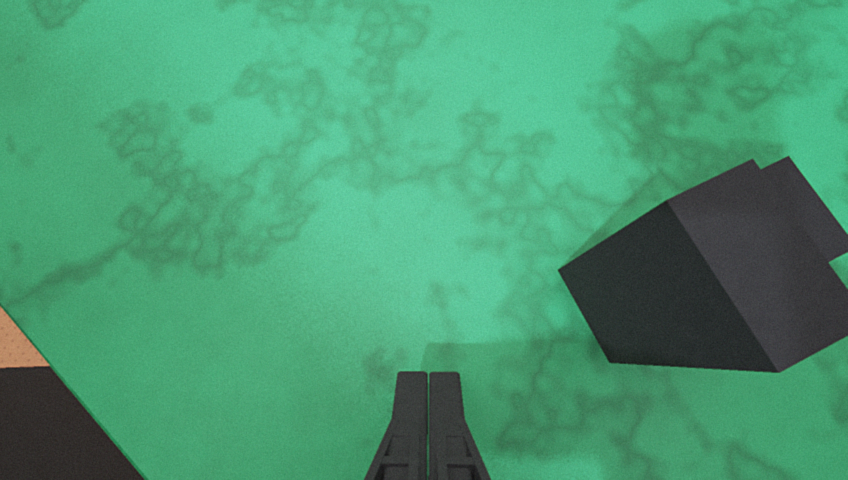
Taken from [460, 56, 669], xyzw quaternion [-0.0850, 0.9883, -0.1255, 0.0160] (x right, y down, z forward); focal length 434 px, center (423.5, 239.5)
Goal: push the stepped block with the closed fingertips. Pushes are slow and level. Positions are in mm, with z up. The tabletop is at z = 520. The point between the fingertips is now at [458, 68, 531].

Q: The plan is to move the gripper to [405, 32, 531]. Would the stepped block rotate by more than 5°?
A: No
